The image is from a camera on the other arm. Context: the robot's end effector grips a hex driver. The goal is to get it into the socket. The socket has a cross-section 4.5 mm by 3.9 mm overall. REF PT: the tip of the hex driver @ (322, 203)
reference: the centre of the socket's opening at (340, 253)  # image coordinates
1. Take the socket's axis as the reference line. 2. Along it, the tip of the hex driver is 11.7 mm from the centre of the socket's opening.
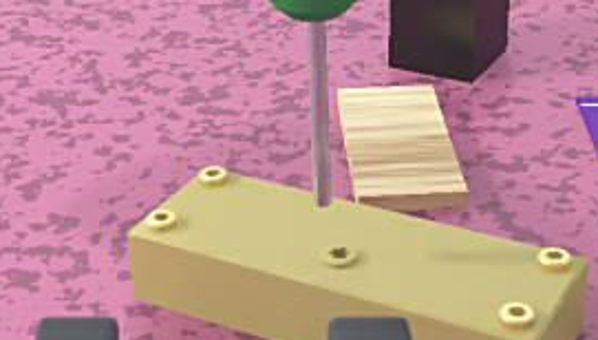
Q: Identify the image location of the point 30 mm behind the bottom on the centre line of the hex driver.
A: (317, 66)
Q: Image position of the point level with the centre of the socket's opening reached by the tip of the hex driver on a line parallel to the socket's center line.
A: (323, 253)
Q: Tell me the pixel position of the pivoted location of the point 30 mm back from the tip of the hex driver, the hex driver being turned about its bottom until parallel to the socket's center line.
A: (320, 65)
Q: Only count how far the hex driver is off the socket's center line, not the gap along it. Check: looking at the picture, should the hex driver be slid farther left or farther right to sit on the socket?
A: Farther right
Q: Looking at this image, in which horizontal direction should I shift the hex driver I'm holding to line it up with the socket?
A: To the right.
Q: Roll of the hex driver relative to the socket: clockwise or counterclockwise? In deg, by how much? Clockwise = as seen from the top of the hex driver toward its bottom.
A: Hard to tell from this view: somewhere between 31° clockwise and 23° counterclockwise. A closer look or another angle would help.
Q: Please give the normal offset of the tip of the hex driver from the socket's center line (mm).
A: 3.4 mm
